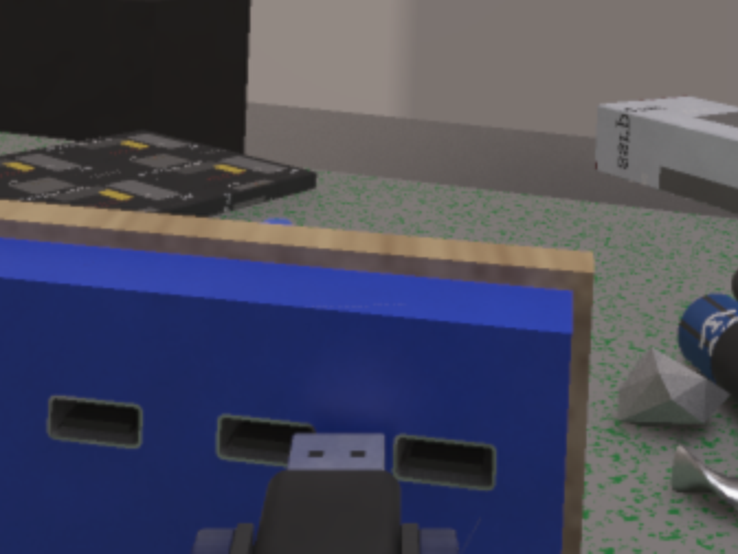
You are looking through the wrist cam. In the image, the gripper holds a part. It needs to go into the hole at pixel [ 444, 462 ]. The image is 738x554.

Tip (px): (339, 450)
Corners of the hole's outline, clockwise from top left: (397, 436), (493, 447), (491, 487), (395, 476)
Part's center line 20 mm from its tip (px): (330, 531)
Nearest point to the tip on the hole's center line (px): (441, 473)
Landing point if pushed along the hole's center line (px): (343, 440)
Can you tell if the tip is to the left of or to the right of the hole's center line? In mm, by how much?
Left, 13 mm
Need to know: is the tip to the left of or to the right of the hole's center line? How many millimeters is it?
Left, 13 mm
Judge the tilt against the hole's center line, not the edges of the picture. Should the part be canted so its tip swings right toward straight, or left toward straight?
Right
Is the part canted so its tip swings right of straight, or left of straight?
Left
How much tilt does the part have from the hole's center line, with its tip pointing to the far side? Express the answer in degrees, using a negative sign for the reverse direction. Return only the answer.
3
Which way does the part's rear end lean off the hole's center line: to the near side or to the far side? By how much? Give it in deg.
Near side, 3°
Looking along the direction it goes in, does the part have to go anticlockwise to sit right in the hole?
No
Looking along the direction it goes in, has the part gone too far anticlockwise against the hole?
Yes
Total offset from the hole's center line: 14 mm
